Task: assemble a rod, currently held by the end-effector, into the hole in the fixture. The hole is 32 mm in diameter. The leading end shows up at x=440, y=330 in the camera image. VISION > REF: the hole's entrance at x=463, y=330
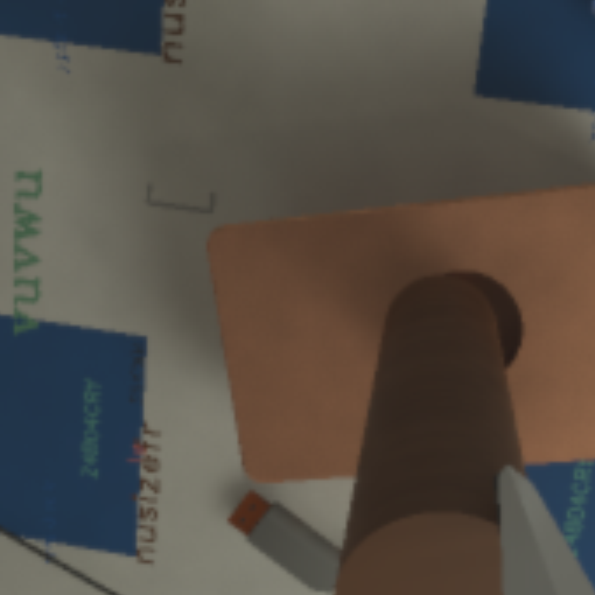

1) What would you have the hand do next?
Swing the rod's tail end 7° left and 8° up in the image, pivoting on its leading end. Shift the rod 6.1 mm right. Then push it straight in.
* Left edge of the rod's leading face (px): x=384, y=331
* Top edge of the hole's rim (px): x=464, y=270
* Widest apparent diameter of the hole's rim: 118 px
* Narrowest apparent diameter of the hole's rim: 116 px
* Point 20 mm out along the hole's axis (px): x=456, y=341
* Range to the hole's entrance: 26.2 cm
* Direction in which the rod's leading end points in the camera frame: [0.00, -0.39, 0.92]

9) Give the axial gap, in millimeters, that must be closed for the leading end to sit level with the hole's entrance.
Can't tell exactly when looking along the axis: about 0 to 7 mm. A look from the side would help.
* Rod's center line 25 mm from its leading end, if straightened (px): x=428, y=344
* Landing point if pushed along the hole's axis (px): x=441, y=328
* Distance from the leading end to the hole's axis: 6.1 mm
